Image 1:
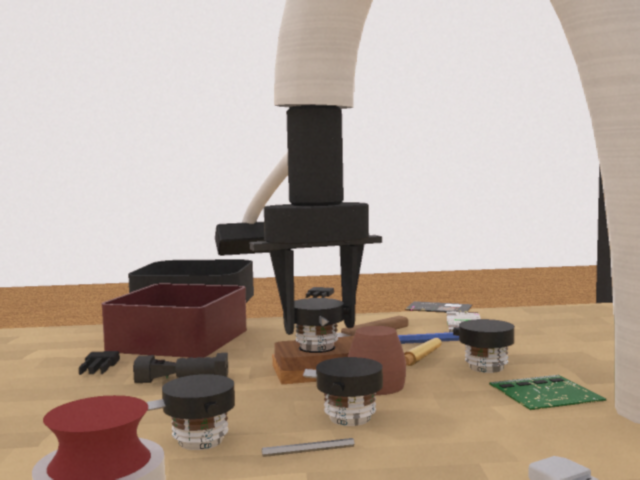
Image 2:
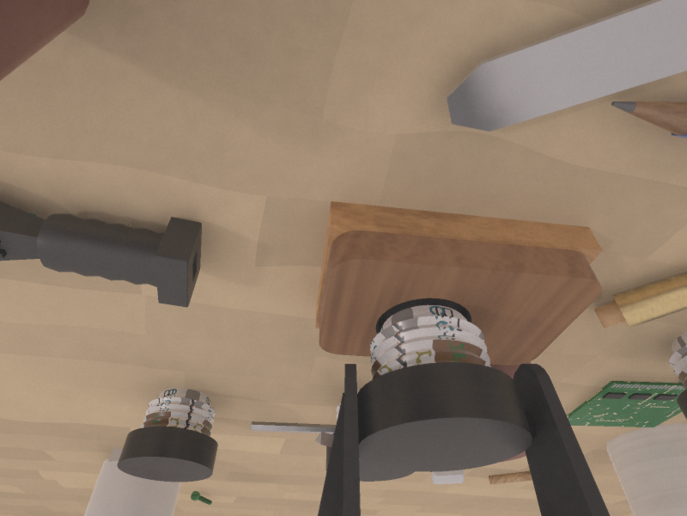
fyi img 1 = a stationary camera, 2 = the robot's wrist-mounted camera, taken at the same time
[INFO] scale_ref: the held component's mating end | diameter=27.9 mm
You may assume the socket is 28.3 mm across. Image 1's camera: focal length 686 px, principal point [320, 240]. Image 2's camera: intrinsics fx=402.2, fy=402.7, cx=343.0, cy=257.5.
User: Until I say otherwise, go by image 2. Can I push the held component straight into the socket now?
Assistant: Yes. It's lined up and straight, so slide it straight in.
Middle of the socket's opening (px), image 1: [317, 347]
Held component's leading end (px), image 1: [316, 346]
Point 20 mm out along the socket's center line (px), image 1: [316, 323]
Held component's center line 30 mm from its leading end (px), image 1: [316, 310]
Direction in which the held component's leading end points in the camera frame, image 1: [0.02, 0.99, 0.12]
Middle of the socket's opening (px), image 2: [423, 326]
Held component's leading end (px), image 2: [423, 329]
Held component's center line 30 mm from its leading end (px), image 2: [438, 425]
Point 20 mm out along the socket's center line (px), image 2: [432, 386]
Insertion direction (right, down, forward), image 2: [0.00, -0.74, 0.67]
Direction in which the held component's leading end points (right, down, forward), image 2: [0.00, -0.75, 0.66]
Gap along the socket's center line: 1.1 mm
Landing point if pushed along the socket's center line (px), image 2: [422, 326]
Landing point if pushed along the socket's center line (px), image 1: [316, 347]
